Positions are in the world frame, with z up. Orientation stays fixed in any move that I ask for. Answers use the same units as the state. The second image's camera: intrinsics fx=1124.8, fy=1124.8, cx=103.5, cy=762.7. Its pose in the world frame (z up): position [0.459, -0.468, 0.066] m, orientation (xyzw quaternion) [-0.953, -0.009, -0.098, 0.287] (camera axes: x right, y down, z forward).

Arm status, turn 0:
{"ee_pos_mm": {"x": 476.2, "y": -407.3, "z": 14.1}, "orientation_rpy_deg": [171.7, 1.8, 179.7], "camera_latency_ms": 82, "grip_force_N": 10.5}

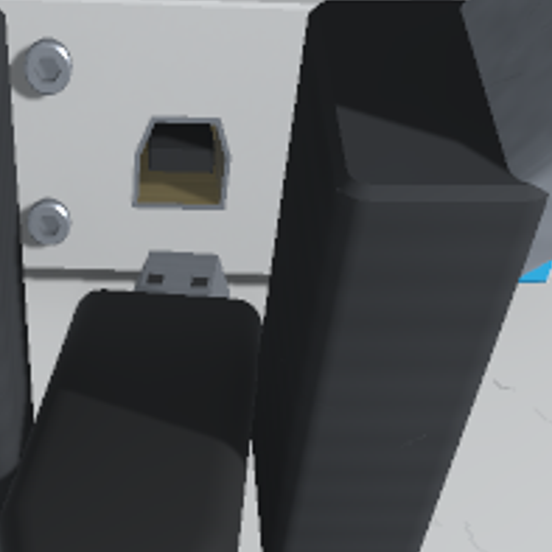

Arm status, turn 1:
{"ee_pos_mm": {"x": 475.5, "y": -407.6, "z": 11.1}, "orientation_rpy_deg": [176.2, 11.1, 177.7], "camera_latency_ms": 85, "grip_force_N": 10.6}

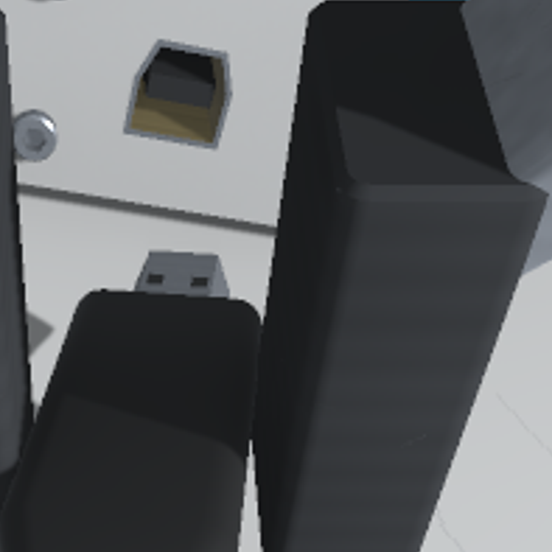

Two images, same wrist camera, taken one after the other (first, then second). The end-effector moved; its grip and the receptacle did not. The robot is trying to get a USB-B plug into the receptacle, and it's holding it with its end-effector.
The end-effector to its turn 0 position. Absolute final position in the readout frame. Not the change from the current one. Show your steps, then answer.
Now at {"x": 475.5, "y": -407.6, "z": 11.1}
Move by {"x": 0.7, "y": 0.3, "z": 3.0}
x: 475.5 + 0.7 = 476.2
y: -407.6 + 0.3 = -407.3
z: 11.1 + 3.0 = 14.1
So: {"x": 476.2, "y": -407.3, "z": 14.1}
